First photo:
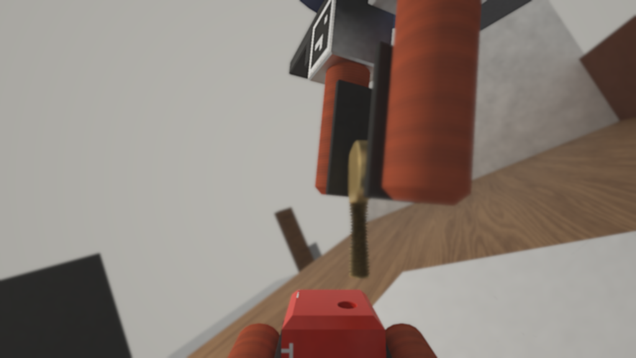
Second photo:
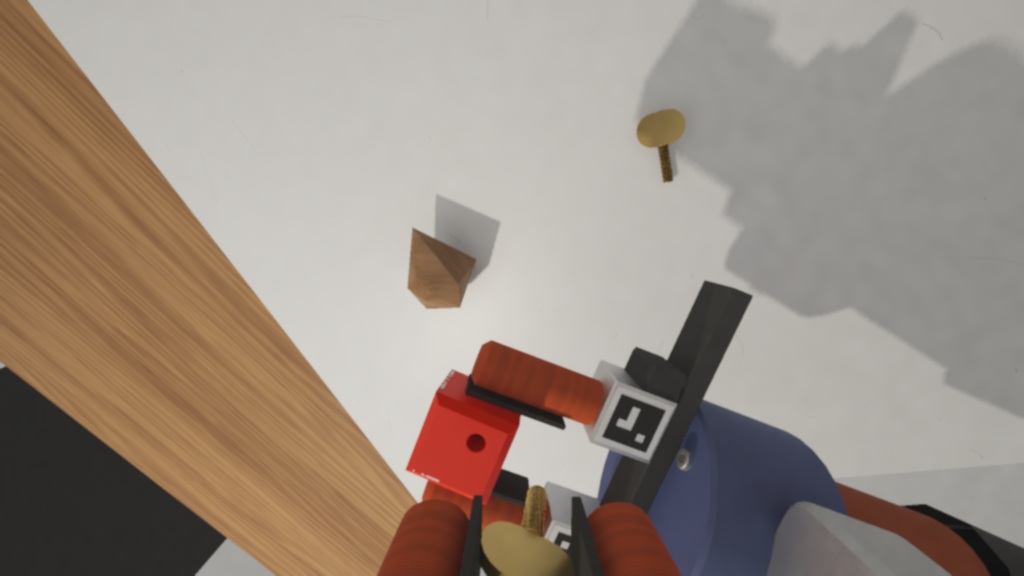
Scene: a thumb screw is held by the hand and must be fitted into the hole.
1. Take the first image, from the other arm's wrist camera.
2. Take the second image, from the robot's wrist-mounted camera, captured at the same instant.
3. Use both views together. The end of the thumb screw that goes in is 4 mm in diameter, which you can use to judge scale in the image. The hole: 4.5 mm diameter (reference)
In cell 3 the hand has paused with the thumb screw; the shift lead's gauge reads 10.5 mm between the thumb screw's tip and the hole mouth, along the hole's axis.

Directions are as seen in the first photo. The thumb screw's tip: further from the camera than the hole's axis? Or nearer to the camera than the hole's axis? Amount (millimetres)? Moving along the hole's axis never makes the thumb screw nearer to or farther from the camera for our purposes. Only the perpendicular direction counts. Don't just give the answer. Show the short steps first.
The first photo: tip at [359, 276], hole at [347, 304]
The second photo: tip at [537, 493], hole at [476, 443]
Let g be the gap along the axis, d the offset away from the first photo's camera, and s the offset to the right in the first photo
s ≈ 2.7 mm
In the first photo it looks 4.8 mm out along the axis: 0.94 g + 0.34 d - 0.01 s = 4.8
In the second photo it looks 15.2 mm across the axis (right is positive): -0.98 d + 0.19 s = 15.2
Solving: g = 10.6 mm, d = -15.0 mm
=> Nearer, 15.0 mm
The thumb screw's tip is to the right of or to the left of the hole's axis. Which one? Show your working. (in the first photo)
Tip at [359, 276], hole at [347, 304]
Gap along the axis ≈ 10.5 mm
Pushed straight in, it lands at [360, 336]
Its miss has a component of 12.7 px to the right
Scale that way ≈ 4.76 px/mm
Offset = 12.7 / 4.76 = 2.7 mm
=> Right
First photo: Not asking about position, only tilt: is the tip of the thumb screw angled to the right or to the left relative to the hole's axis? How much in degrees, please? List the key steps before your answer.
Tip at [359, 276]
20 mm back along its center line: [358, 172]
If it were straight, that would be at [357, 170]
The difference has a component of 0.8 px to the right
At about 5.09 px/mm, that's 0.8 / 5.09 = 0.2 mm
Its back end leans asin(0.2 / 20) = 1° that way, so its tip points to the left
=> Left, 1°
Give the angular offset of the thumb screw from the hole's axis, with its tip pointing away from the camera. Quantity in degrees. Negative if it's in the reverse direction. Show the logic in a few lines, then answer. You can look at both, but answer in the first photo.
If it were straight, the thumb screw would be seen about 75° from end-on
It's seen about 80° from end-on
Its back end leans 80 - 75 = 5° further from the camera, so its tip points nearer to the camera
=> -5
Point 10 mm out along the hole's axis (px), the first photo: [346, 262]
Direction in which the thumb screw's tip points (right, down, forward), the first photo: [-0.02, 0.98, -0.19]
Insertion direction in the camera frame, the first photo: [0.00, 0.99, -0.11]
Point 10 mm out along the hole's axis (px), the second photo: [468, 466]
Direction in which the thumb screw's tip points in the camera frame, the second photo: [0.14, -0.06, 0.99]
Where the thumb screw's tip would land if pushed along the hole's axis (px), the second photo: [537, 465]
